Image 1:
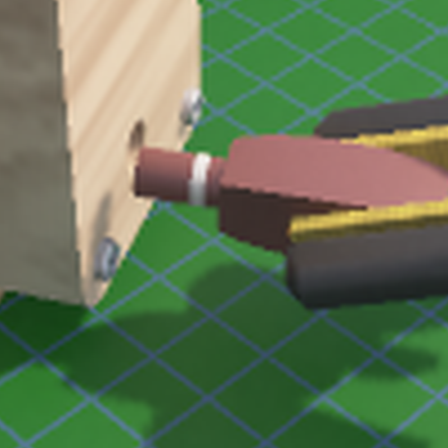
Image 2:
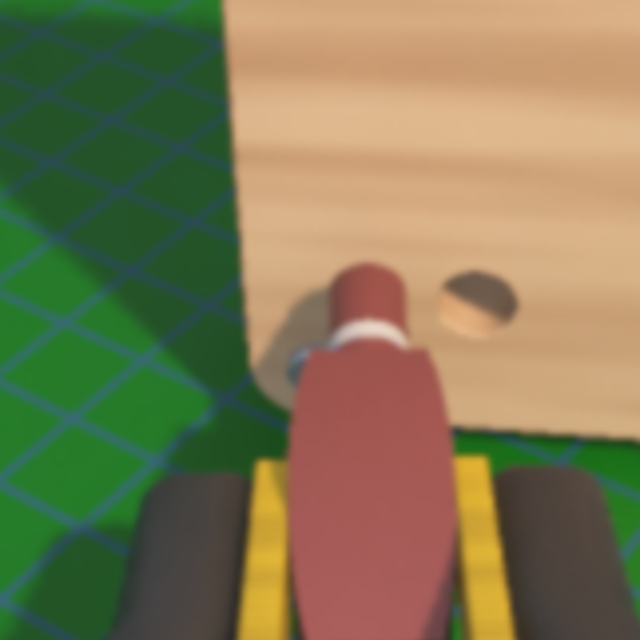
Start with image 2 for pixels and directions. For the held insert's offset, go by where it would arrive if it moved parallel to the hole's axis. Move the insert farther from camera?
Yes
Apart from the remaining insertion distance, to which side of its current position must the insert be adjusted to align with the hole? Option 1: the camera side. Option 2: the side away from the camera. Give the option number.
2
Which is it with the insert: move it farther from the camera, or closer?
Move it farther from the camera, 2.4 mm.
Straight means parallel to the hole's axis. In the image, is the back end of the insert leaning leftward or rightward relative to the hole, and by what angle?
Rightward, 7.7°
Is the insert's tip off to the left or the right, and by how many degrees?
The left, 7.7°
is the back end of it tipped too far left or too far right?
right
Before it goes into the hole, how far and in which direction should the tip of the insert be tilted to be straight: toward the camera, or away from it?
2.7° away from the camera
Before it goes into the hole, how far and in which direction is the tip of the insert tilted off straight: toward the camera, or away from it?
2.7° toward the camera
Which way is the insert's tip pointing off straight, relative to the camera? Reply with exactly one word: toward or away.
toward
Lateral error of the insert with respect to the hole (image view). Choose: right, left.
Left
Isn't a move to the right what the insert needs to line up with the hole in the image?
Yes
